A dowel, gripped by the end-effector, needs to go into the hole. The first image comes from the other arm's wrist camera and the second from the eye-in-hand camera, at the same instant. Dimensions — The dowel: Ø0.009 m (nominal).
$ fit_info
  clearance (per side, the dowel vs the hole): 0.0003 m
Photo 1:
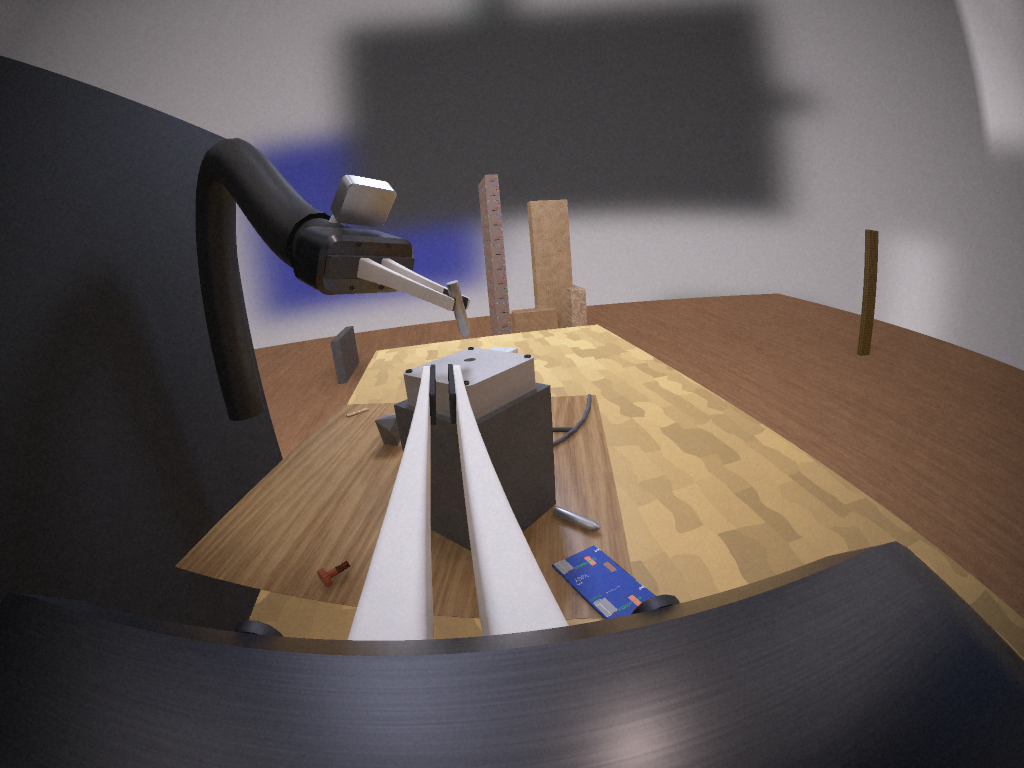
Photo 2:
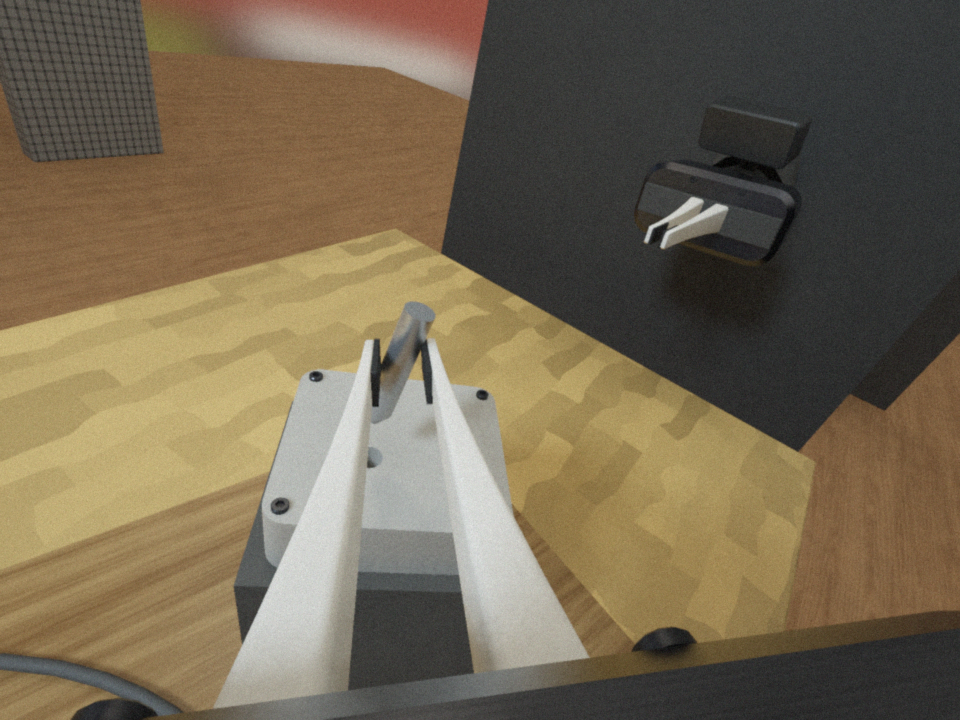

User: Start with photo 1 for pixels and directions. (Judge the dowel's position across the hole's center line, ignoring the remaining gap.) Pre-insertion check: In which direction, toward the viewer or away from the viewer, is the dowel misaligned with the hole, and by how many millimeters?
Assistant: Away from the viewer, 0.7 mm

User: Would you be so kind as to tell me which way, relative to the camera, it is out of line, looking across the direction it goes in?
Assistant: Away from the camera

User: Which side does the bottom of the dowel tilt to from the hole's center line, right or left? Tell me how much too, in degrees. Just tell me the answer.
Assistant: 8° right

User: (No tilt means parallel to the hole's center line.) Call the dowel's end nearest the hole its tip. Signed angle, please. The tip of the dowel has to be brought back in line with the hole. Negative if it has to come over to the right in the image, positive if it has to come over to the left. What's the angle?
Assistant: 8°

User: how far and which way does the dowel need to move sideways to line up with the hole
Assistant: 0.8 mm right

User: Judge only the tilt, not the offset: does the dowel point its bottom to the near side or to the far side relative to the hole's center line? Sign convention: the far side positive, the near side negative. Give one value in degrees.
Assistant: 8

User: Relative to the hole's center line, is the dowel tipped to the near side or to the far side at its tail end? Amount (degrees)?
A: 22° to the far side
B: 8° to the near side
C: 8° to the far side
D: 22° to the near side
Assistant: B
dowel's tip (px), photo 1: (466, 336)
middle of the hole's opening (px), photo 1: (469, 359)
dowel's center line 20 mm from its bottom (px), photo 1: (459, 312)
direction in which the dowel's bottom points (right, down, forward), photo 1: [0.20, 0.86, 0.46]
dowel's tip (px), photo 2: (373, 420)
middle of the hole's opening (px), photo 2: (368, 457)
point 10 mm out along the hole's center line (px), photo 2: (371, 437)
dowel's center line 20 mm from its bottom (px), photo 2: (393, 375)
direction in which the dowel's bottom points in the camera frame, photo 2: [-0.40, 0.74, 0.53]
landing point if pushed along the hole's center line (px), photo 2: (368, 459)
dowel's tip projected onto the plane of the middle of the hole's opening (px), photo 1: (468, 359)
